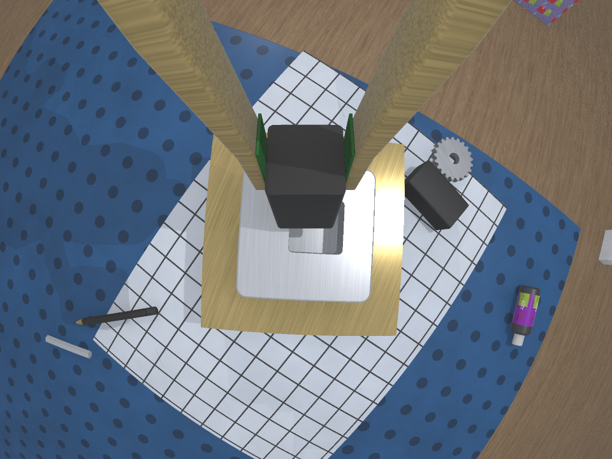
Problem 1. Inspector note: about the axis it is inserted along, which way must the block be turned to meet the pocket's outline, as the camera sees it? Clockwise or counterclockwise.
clockwise

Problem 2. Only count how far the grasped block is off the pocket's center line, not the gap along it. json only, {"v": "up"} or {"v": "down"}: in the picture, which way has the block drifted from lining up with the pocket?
{"v": "up"}

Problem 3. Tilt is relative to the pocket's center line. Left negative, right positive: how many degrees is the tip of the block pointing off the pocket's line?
2.8°

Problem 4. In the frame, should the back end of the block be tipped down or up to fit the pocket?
down

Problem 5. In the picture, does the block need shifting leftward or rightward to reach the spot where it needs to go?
It needs shifting rightward.

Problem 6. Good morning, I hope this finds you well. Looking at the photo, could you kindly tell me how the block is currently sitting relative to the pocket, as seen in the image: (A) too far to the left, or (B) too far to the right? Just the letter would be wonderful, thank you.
A
